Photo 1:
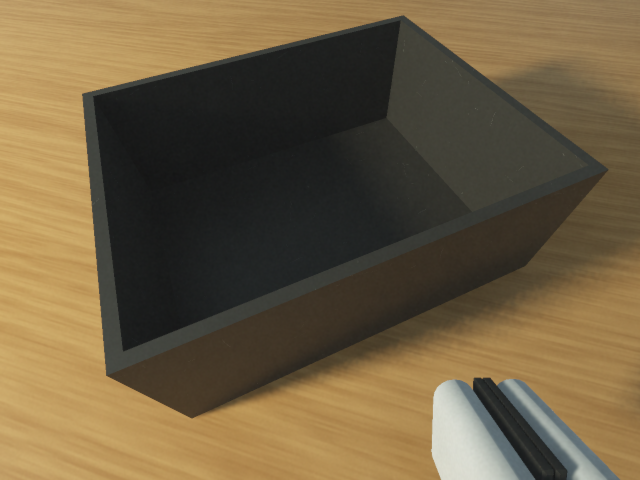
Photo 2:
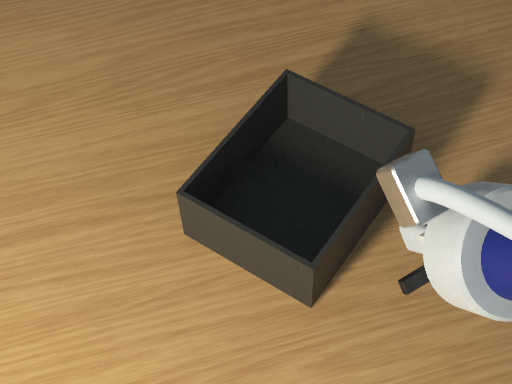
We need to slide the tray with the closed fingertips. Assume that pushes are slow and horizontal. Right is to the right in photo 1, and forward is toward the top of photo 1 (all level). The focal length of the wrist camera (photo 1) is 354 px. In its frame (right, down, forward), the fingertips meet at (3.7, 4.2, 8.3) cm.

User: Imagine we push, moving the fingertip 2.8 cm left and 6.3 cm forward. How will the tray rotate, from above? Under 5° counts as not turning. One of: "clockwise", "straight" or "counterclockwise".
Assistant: straight
